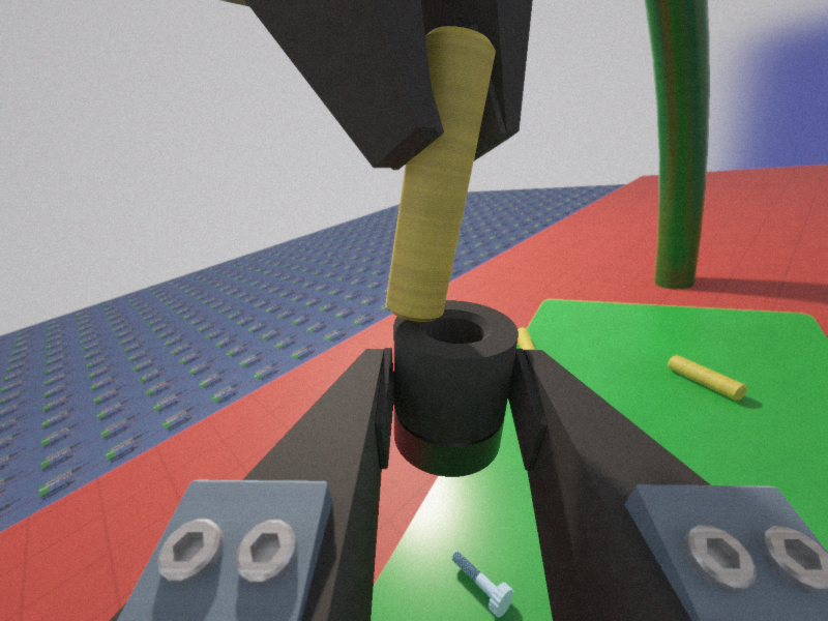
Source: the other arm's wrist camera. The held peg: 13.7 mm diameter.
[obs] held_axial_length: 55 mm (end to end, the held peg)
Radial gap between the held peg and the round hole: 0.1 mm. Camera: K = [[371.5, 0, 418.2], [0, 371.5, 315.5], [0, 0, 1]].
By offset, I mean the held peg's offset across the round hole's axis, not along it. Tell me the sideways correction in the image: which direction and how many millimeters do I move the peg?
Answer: Right, 10.0 mm
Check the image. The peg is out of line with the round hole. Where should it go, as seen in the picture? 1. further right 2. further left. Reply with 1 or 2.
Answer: 1
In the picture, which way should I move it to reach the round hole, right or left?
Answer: right
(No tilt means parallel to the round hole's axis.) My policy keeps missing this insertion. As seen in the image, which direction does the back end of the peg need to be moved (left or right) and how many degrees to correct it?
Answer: Left, 7 degrees
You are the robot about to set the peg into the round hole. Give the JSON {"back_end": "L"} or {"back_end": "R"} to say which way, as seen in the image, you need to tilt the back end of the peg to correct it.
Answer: {"back_end": "L"}
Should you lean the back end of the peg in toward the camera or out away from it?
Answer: toward
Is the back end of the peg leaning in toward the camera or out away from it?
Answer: away
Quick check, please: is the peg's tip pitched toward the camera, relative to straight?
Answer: Yes
